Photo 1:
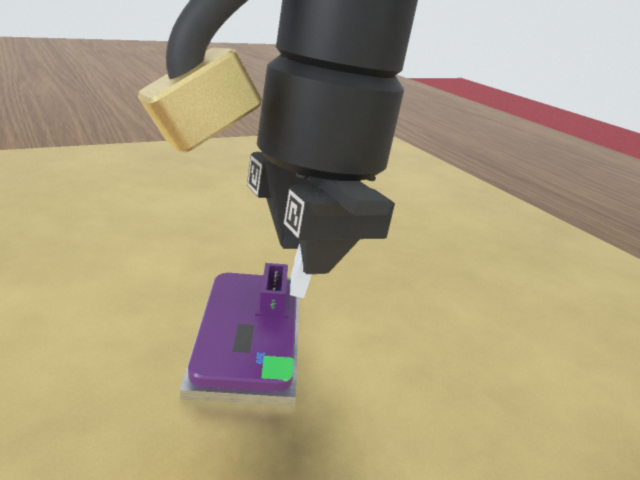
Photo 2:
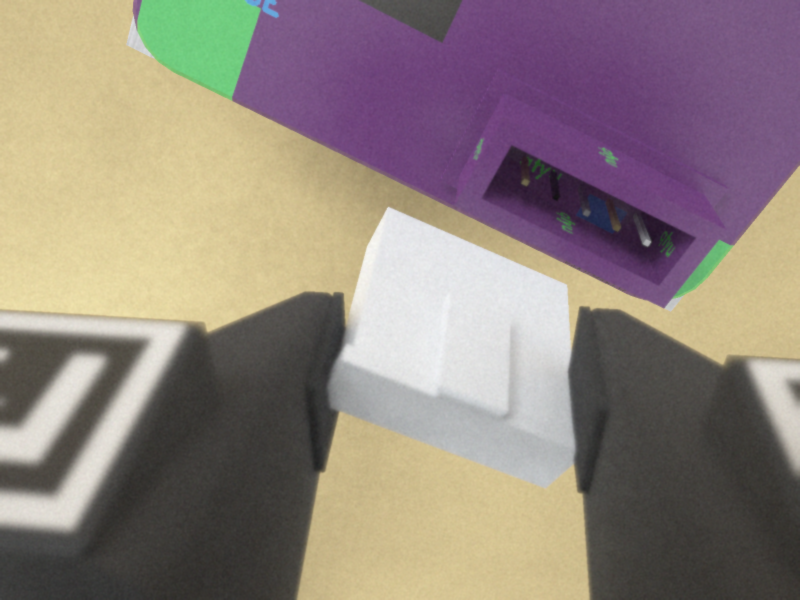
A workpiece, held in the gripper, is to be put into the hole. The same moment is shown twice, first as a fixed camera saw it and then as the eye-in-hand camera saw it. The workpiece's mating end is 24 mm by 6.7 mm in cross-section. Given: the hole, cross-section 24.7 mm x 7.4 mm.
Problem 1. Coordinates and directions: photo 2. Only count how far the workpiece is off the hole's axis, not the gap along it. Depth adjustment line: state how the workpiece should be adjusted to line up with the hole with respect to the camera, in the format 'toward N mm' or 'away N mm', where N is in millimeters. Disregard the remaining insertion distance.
toward 4 mm
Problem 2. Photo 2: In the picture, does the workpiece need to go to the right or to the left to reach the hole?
It needs to go to the right.
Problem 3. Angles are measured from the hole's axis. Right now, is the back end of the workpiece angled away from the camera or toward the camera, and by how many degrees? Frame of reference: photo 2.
Away from the camera, 13 degrees
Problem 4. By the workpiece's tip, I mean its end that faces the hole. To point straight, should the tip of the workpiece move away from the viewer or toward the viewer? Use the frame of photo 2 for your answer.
away
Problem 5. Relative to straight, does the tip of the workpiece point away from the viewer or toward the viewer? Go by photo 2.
toward
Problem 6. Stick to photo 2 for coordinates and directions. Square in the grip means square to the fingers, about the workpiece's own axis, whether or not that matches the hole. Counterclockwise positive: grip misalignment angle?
-24°
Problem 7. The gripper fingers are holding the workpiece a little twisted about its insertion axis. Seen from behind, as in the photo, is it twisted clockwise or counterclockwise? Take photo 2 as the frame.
Clockwise
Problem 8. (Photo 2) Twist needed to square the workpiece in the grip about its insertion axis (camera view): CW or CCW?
CCW
